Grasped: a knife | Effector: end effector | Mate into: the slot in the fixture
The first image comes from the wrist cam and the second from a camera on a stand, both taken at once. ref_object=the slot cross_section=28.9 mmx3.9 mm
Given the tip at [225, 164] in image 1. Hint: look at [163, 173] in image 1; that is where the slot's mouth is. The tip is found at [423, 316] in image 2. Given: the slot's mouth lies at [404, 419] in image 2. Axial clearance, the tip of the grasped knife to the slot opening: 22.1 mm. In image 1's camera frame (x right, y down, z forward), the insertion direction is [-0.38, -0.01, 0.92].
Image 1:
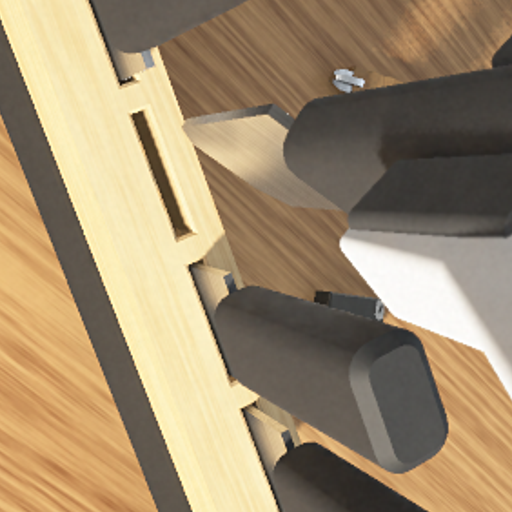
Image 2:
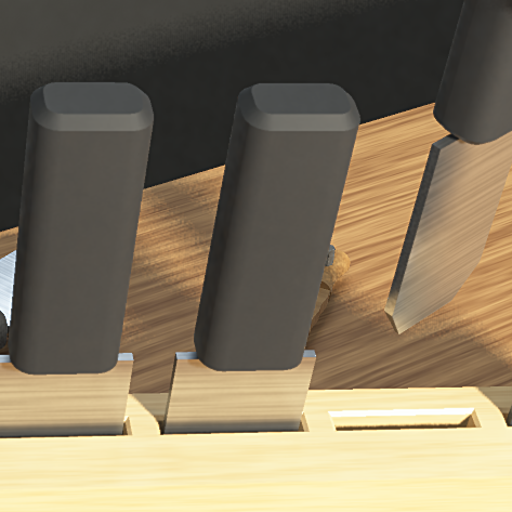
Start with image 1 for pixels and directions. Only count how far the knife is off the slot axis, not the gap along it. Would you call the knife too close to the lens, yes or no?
No

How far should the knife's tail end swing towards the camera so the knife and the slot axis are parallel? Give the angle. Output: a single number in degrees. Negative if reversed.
+1

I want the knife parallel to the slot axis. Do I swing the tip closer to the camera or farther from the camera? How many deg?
Farther, 1 degree

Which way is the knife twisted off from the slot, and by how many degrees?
Counterclockwise, 36°

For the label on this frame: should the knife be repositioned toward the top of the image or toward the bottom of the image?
Bottom
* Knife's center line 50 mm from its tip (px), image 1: [349, 160]
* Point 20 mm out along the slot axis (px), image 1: [191, 173]
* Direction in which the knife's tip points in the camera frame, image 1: [-0.40, -0.02, 0.92]
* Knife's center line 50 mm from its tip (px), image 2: [487, 106]
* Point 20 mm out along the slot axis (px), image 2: [426, 347]
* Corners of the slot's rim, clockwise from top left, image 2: [332, 414], [471, 411], [477, 425], [336, 428]
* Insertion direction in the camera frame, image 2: [-0.08, 0.75, 0.66]
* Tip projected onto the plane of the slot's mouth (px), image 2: [399, 396]
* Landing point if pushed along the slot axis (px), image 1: [190, 165]
